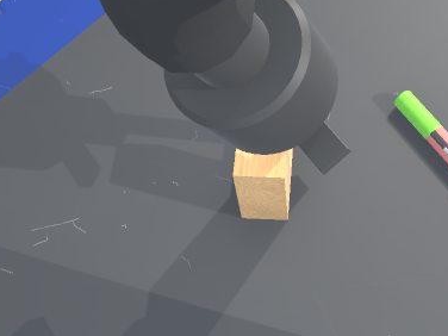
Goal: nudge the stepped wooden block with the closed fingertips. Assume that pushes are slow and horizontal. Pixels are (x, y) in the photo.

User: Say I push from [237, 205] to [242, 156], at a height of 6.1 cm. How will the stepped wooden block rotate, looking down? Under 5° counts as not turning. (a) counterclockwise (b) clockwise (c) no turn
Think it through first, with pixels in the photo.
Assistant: In the photo, it goes mostly up.
The center of mass is at [265, 170]. Projected to the push's height, it's at [262, 149].
The push's line passes left of the center of mass.
Pushing up, left of the center of mass, turns it clockwise.
Answer: b
